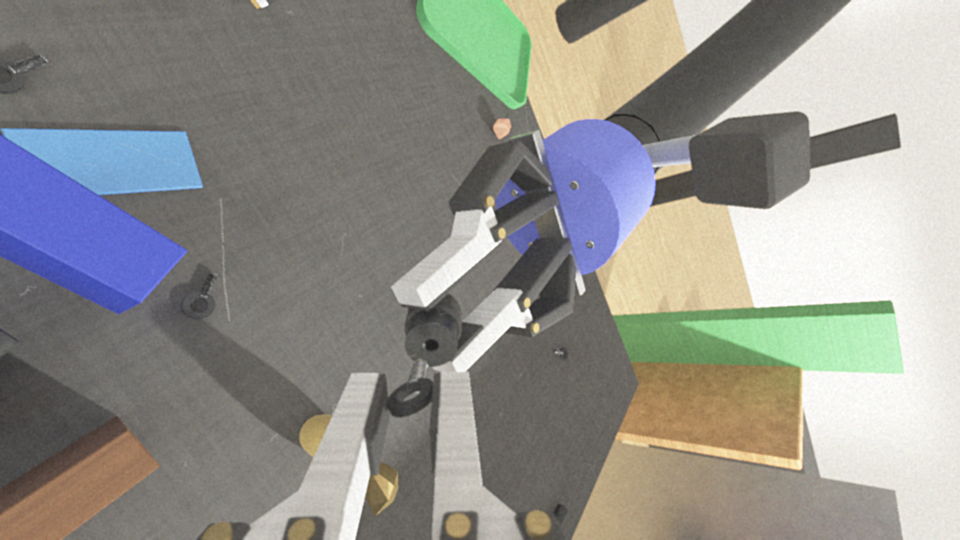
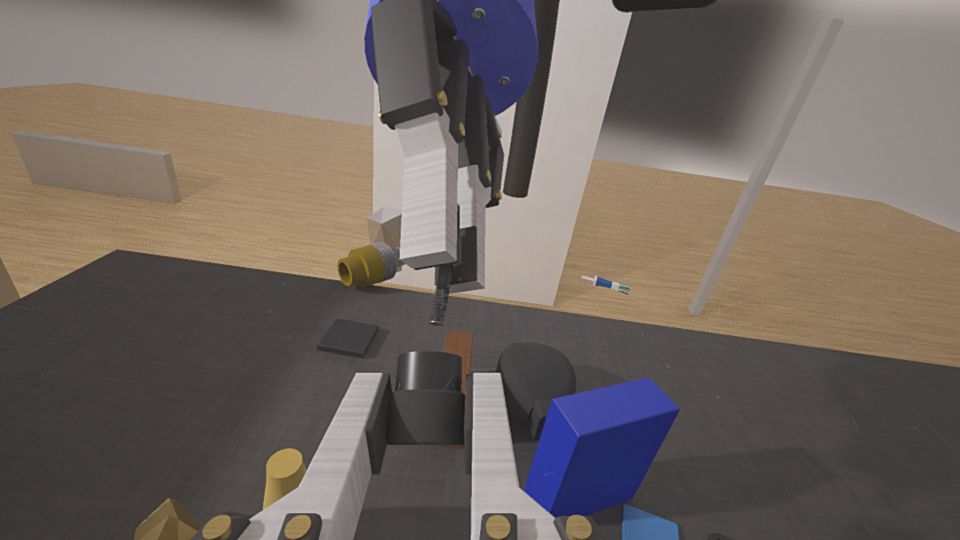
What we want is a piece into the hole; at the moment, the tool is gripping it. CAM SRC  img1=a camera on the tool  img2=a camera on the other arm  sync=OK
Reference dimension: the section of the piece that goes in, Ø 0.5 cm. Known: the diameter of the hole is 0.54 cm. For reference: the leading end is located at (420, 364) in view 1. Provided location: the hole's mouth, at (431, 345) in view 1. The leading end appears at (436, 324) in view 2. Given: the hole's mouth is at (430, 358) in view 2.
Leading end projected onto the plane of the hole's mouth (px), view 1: (423, 345)
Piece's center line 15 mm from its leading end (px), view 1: (413, 389)
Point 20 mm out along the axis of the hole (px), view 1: (427, 380)

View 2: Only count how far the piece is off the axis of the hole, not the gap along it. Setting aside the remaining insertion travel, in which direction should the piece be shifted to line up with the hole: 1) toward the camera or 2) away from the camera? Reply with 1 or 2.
1

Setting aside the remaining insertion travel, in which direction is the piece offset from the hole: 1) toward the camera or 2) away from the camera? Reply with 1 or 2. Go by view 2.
2
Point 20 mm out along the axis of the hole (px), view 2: (432, 297)

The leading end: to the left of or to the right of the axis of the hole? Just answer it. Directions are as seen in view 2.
Right

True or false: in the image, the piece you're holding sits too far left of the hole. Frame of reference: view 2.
False
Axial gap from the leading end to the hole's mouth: 11.7 mm
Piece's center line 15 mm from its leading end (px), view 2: (444, 282)

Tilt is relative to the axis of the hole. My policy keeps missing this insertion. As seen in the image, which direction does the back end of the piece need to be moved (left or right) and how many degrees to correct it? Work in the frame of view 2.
Left, 8.0 degrees
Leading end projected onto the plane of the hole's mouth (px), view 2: (434, 359)
